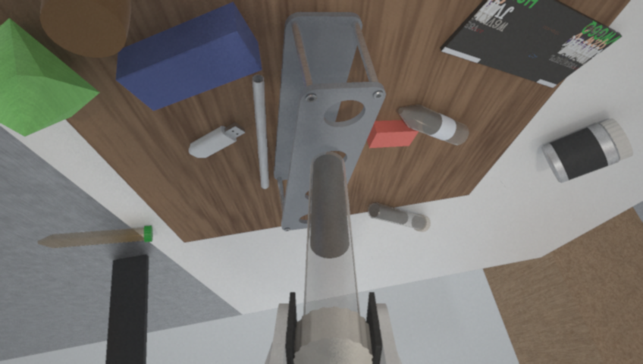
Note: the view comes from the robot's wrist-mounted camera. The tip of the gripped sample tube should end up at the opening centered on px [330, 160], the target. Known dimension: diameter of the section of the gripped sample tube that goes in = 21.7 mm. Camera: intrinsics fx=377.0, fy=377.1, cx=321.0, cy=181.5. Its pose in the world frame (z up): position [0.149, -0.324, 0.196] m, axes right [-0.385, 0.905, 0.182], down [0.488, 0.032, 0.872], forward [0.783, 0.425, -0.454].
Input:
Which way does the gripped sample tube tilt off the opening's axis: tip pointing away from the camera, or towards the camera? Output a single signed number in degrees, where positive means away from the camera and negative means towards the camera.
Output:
+30
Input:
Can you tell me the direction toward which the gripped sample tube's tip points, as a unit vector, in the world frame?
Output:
[0.39, 0.34, -0.86]
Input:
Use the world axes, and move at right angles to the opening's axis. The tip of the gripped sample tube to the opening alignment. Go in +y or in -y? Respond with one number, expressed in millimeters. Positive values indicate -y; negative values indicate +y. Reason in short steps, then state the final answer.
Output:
Move right ≈ 2.3 mm, along [-0.51, 0.86, 0.00]
Move away from the camera ≈ 27.9 mm, along [0.86, 0.51, 0.00]
y: 2.3 × 0.86 + 27.9 × 0.51 = 16.2 mm
Answer: -16.2
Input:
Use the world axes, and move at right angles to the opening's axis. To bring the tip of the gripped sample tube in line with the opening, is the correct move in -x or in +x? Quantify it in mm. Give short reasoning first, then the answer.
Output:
Move right ≈ 2.3 mm, along [-0.51, 0.86, 0.00]
Move away from the camera ≈ 27.9 mm, along [0.86, 0.51, 0.00]
x: 2.3 × -0.51 + 27.9 × 0.86 = 22.8 mm
Answer: +x, 22.8 mm
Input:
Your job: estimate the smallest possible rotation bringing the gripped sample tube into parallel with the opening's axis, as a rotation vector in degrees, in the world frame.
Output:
[-20, 23, 0]
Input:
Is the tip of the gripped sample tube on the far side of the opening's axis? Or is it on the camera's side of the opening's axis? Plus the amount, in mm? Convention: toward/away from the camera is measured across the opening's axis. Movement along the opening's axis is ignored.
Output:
Camera's side, 27.9 mm
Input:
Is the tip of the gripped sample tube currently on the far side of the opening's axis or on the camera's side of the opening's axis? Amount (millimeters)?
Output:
Camera's side, 27.9 mm
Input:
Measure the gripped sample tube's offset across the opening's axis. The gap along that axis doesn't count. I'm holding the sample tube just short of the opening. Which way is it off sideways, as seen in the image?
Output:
Left.
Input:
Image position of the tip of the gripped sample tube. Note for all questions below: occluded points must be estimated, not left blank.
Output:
(327, 165)
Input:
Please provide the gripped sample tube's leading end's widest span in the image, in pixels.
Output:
31 px
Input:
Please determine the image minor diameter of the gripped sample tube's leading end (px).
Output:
27 px
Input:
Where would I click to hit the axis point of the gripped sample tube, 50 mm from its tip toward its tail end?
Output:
(329, 215)
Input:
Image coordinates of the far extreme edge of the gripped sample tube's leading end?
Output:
(329, 178)
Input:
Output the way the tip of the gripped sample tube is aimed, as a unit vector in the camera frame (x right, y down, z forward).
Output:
[0.00, -0.55, 0.84]
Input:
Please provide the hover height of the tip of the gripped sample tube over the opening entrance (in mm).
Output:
19.3 mm
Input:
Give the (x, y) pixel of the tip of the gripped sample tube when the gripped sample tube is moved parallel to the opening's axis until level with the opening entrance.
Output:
(322, 140)
